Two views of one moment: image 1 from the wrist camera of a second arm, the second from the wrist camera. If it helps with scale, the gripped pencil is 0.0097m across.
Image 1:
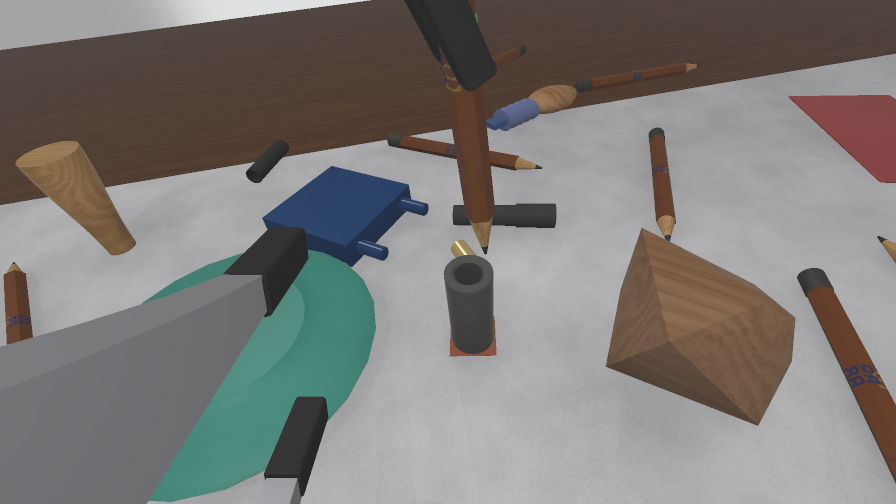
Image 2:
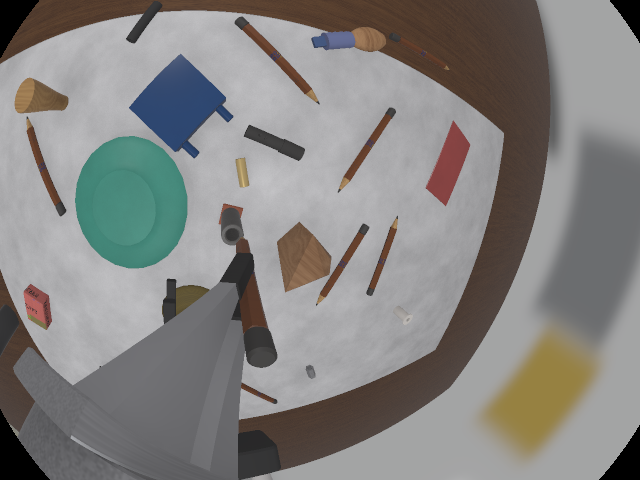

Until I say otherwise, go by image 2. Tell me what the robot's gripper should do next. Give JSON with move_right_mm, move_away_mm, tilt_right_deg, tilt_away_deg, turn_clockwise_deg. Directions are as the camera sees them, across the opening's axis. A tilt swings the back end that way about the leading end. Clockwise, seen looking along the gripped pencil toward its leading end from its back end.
{"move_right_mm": -6.9, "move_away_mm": 0.4, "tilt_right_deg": 2, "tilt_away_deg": 7, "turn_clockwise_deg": 0}
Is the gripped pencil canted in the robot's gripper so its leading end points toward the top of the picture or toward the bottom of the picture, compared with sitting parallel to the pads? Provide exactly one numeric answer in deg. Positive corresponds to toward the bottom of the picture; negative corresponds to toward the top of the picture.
5.8
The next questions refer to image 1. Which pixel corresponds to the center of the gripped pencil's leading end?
x=485, y=253
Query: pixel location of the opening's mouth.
x=468, y=272
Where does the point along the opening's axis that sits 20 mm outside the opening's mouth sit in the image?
x=465, y=231
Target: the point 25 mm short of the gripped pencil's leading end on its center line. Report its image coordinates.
x=477, y=192
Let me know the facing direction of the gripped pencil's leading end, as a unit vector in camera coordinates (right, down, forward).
[0.15, 0.76, 0.64]
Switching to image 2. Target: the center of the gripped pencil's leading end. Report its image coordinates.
x=241, y=236
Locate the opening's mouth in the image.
x=232, y=235
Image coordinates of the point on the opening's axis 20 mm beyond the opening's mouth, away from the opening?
x=233, y=247
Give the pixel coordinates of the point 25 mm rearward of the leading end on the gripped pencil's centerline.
x=243, y=249
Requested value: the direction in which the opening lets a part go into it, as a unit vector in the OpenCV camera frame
[-0.40, -0.41, 0.82]
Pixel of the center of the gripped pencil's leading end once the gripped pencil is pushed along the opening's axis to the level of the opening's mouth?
x=241, y=233
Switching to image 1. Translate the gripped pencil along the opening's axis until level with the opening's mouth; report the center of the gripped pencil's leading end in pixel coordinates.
x=485, y=265
